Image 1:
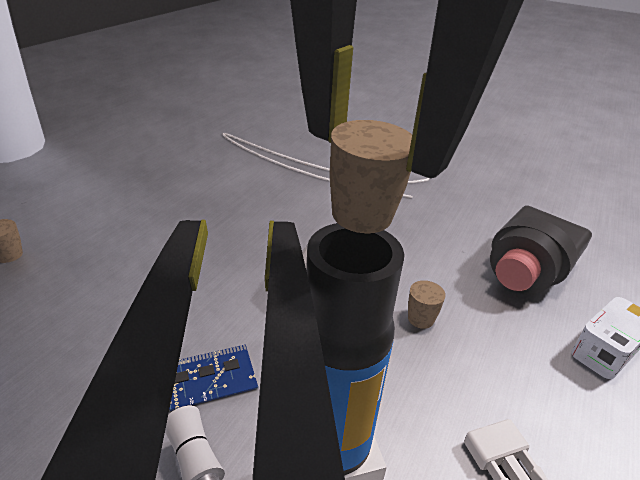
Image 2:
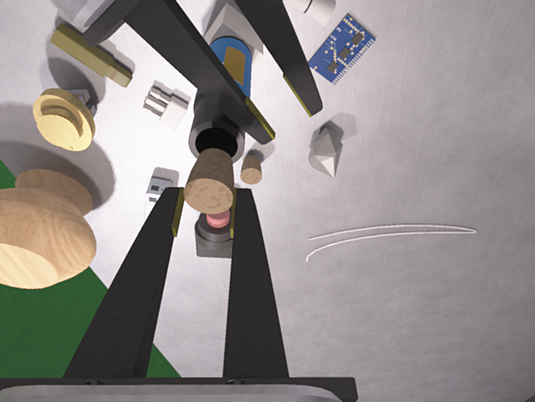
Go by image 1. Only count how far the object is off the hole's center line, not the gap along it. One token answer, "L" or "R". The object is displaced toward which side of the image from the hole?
R
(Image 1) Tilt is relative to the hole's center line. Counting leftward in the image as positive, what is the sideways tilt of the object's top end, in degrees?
-2°
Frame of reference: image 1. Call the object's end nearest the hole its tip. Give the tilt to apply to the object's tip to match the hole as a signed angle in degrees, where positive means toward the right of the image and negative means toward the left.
+2°
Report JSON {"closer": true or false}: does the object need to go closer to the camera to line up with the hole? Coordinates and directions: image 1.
{"closer": true}
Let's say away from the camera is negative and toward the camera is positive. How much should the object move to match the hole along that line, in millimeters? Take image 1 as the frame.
+1.7 mm
